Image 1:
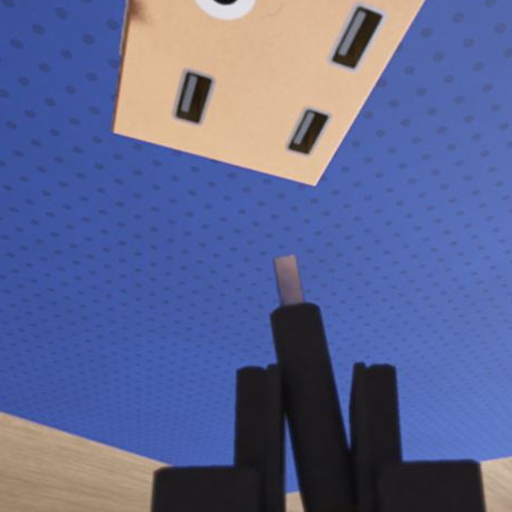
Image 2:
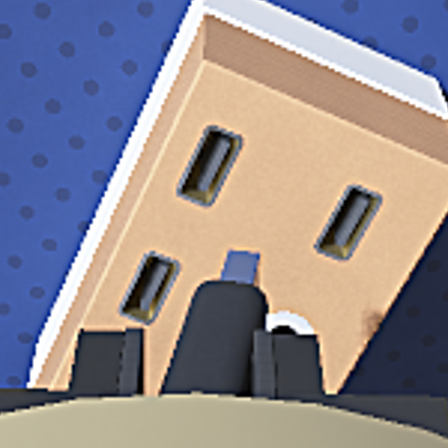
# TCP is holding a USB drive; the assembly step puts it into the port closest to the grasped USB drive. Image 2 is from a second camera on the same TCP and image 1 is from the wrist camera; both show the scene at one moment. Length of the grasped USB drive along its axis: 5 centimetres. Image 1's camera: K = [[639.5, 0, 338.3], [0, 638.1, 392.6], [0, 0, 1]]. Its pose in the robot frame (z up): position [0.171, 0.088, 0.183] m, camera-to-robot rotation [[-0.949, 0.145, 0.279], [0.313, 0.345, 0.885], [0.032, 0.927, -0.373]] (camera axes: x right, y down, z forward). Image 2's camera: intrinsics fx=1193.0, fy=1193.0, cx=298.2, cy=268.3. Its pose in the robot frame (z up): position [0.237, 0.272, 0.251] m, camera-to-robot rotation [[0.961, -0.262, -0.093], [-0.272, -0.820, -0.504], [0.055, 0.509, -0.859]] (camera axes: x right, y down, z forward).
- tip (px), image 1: (285, 272)
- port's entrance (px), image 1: (307, 132)
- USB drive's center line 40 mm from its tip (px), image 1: (321, 461)
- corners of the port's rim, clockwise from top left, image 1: (307, 108), (329, 115), (308, 154), (287, 148)
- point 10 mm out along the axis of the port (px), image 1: (308, 168)
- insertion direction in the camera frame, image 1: [-0.03, -0.93, 0.37]
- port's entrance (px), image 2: (209, 166)
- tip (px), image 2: (243, 288)
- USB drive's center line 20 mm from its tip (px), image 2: (219, 372)
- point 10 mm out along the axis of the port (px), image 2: (208, 194)
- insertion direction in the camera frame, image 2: [-0.06, -0.51, 0.86]
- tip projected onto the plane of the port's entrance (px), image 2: (239, 170)
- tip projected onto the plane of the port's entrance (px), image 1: (285, 131)

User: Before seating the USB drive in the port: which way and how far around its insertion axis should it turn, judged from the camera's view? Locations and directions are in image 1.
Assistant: clockwise 22°

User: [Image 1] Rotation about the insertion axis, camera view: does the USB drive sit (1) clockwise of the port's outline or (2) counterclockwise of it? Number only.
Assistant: 2

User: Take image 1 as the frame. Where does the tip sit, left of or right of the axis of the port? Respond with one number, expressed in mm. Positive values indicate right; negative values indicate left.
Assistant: -5

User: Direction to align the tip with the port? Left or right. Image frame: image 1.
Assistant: right

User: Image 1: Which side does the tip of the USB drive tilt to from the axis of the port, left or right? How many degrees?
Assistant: left, 9 degrees

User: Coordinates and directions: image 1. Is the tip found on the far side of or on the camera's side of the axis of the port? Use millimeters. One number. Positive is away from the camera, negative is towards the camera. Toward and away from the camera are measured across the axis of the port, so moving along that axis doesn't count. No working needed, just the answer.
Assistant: 0

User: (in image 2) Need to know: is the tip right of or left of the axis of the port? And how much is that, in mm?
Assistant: right, 5 mm

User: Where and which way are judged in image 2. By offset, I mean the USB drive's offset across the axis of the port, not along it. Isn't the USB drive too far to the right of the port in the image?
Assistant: Yes
